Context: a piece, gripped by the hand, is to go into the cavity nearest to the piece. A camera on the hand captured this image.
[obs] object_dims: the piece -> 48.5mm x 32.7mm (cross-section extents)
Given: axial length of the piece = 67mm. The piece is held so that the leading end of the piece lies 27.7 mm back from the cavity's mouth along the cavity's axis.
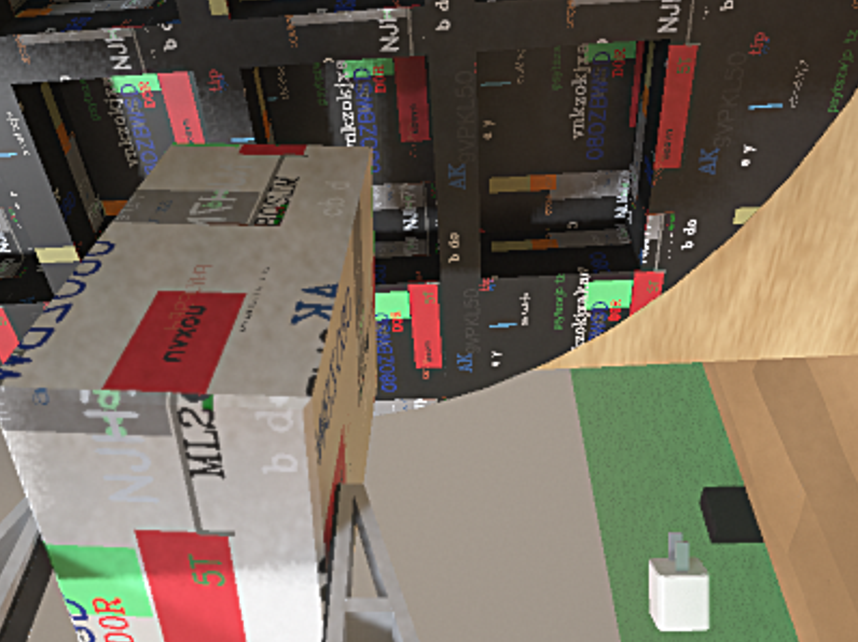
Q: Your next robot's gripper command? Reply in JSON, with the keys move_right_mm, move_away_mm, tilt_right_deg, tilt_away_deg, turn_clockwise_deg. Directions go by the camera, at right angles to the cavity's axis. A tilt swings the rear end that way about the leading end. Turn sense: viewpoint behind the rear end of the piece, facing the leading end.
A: {"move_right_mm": 9.2, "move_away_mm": -4.6, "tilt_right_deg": 3, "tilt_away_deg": 4, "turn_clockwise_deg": -4}
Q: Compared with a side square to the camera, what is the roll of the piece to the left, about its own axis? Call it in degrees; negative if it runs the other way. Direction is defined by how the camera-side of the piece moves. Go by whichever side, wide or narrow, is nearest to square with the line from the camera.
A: 21
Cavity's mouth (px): (349, 184)
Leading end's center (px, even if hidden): (284, 271)
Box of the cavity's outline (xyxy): [239, 55, 441, 289]
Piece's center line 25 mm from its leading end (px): (257, 351)
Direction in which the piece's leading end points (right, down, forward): [0.05, -0.57, 0.82]
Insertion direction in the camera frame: [0.01, -0.64, 0.77]
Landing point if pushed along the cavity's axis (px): (301, 195)
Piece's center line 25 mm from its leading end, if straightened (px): (264, 361)
